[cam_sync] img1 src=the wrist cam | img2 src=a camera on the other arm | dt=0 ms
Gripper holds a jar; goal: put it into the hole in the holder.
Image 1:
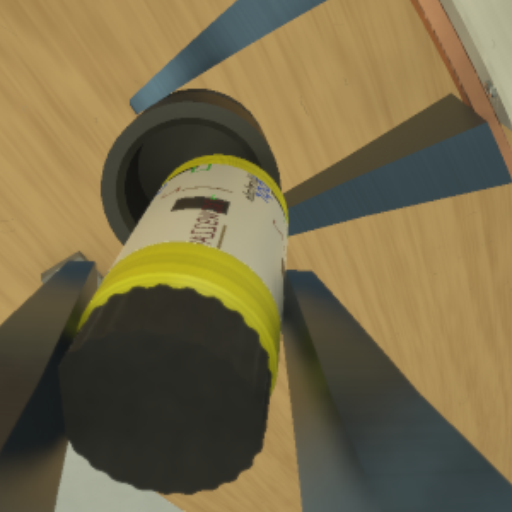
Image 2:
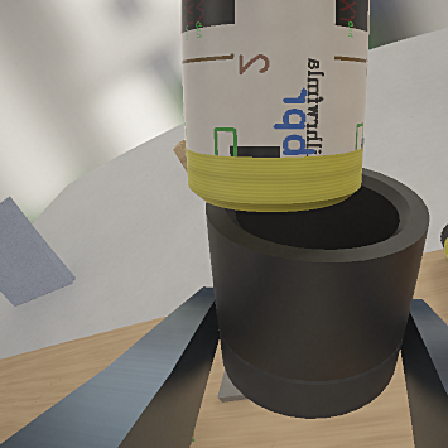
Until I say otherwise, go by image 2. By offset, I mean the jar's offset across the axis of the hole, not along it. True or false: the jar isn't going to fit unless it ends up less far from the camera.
False
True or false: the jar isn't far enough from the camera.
True
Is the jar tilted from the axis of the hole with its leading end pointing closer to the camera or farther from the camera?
Closer
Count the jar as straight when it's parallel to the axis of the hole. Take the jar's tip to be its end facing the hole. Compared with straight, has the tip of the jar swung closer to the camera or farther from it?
closer
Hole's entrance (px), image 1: [190, 192]
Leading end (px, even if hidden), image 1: [221, 216]
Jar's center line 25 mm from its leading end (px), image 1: [207, 261]
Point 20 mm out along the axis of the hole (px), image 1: [185, 214]
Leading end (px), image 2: [274, 188]
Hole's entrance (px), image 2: [318, 200]
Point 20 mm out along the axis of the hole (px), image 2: [323, 105]
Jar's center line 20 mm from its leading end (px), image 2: [274, 85]
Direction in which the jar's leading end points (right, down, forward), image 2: [-0.01, 0.87, 0.50]
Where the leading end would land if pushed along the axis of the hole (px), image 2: [274, 206]
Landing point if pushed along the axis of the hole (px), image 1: [221, 211]
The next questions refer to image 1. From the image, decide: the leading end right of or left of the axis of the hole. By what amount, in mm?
8 mm right
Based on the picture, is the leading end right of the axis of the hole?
Yes
